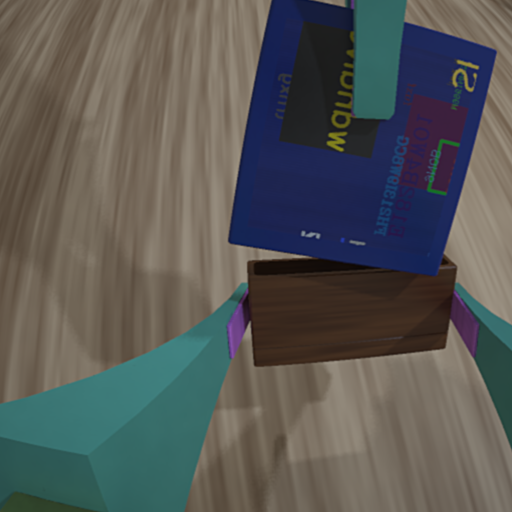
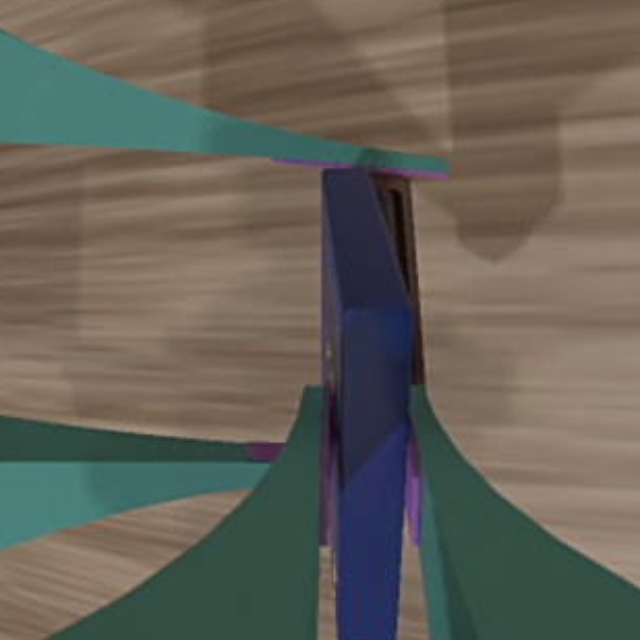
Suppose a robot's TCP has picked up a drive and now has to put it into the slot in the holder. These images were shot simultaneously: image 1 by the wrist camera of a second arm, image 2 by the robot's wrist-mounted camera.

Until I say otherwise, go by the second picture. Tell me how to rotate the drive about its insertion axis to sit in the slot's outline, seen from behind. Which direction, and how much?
Counterclockwise, 5 degrees
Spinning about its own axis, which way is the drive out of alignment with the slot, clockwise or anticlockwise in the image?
It's out clockwise.
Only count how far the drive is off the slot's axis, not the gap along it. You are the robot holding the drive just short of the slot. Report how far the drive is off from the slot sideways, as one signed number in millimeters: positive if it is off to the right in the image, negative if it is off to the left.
-8.6 mm
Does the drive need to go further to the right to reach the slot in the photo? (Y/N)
Y
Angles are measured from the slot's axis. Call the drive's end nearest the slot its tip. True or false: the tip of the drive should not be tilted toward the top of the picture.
True
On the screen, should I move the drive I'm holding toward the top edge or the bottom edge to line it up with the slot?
bottom
